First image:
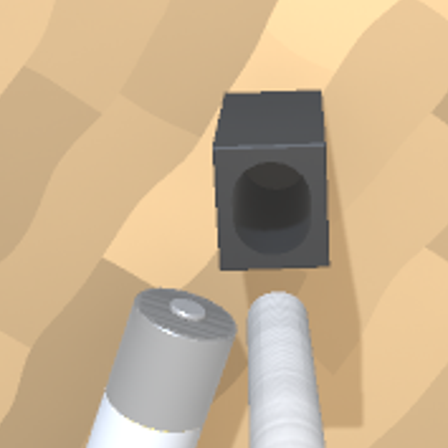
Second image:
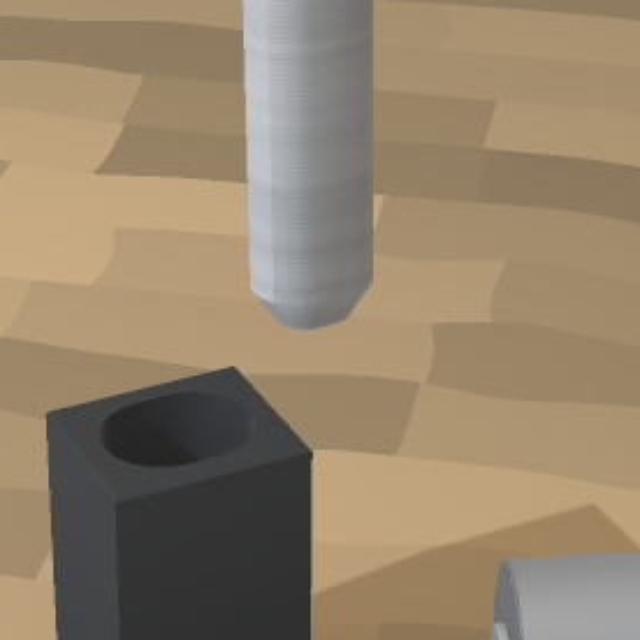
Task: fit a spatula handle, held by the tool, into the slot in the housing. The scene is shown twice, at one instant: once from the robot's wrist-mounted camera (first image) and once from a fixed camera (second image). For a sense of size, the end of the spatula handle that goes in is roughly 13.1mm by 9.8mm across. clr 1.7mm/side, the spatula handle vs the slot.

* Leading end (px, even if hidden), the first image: (276, 319)
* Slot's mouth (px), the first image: (271, 208)
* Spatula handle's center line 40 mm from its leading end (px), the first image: (286, 443)
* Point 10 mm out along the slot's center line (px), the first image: (270, 229)
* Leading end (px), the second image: (312, 314)
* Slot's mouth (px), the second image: (177, 429)
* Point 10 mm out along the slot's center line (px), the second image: (175, 346)
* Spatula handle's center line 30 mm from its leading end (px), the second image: (308, 47)
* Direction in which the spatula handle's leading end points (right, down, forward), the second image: [0.03, 0.88, 0.47]
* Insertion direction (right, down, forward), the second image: [0.01, 0.86, 0.50]
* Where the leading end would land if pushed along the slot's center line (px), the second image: (312, 393)
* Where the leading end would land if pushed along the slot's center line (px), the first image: (277, 295)

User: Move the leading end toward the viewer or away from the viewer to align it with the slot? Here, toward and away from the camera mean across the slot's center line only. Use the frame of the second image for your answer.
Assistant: Toward

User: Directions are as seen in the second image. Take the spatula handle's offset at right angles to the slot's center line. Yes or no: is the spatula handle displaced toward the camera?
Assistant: No

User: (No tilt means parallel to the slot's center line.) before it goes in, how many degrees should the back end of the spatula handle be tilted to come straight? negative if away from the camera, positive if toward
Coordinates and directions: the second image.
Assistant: +2.4°

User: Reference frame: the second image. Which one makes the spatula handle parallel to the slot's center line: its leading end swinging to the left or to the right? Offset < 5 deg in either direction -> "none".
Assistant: none

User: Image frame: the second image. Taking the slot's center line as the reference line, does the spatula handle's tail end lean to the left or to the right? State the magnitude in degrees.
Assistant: Left, 1.1 deg

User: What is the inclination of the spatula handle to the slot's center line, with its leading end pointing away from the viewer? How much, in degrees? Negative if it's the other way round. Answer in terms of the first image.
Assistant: 0.2
